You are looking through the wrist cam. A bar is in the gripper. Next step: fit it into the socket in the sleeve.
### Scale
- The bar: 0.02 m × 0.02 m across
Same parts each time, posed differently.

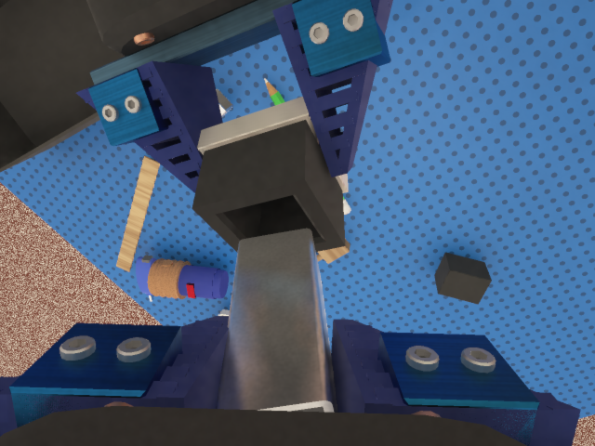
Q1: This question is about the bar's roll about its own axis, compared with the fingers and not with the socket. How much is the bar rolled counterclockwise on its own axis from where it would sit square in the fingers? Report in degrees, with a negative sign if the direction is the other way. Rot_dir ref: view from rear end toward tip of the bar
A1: 12

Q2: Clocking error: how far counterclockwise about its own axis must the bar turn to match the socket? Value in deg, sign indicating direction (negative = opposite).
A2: 13

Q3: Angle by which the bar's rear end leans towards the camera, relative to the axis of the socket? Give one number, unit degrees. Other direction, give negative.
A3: 22

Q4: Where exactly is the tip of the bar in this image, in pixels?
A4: (281, 262)

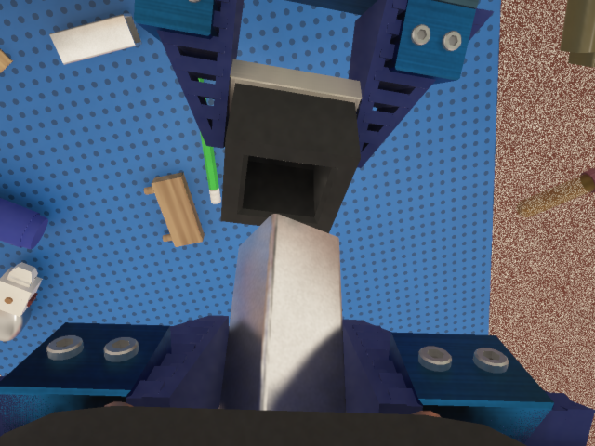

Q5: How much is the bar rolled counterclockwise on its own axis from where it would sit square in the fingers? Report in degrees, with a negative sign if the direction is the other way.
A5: -31

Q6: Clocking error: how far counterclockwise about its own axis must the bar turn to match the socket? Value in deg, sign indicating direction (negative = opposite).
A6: 22

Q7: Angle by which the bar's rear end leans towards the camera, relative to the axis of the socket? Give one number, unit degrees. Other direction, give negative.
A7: -2

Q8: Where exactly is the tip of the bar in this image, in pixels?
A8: (287, 243)

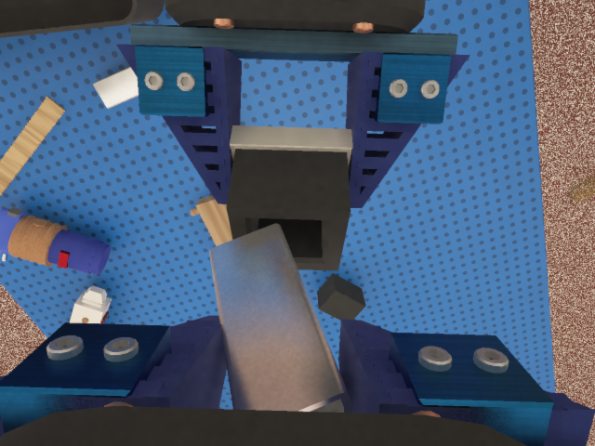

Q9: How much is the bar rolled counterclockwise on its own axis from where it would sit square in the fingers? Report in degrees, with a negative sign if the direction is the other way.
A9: 17

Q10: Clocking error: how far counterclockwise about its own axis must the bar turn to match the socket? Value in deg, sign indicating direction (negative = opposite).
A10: -14

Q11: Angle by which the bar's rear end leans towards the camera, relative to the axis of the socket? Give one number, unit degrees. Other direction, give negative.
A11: 21

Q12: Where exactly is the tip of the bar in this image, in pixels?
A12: (255, 261)

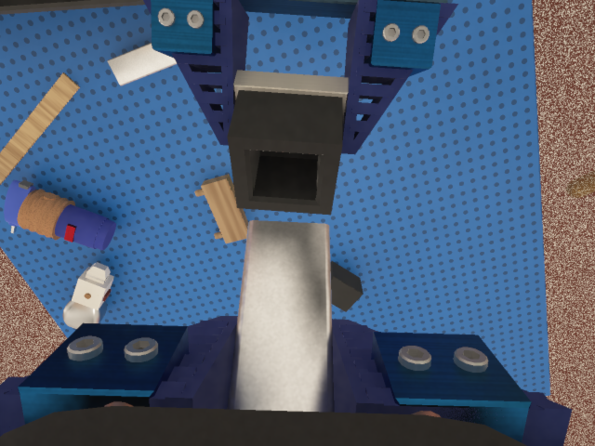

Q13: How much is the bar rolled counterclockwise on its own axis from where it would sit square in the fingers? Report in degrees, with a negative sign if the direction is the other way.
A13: -2

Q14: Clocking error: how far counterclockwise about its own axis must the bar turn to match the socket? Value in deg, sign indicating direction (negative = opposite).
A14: 1

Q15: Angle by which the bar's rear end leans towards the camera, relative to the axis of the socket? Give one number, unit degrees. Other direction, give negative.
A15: -1

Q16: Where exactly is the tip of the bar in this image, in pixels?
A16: (288, 243)
